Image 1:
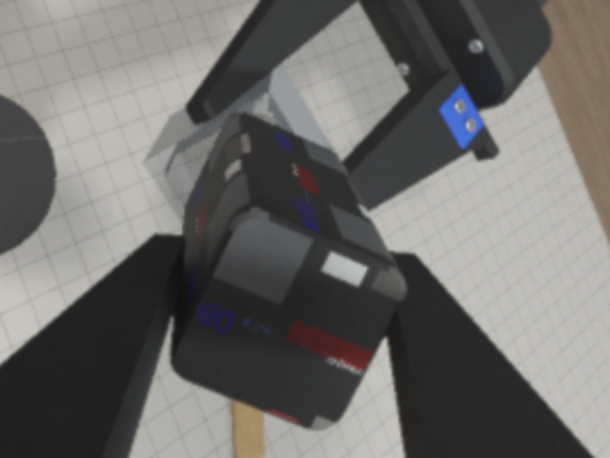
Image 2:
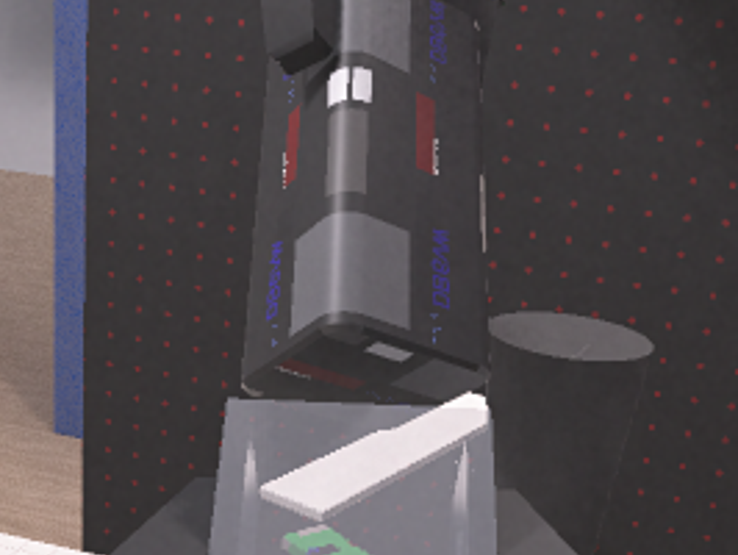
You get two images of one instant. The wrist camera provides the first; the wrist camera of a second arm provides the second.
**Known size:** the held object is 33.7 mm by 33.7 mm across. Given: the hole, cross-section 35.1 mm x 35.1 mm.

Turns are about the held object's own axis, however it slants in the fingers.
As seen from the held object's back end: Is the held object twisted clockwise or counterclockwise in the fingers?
clockwise
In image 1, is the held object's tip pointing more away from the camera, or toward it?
away
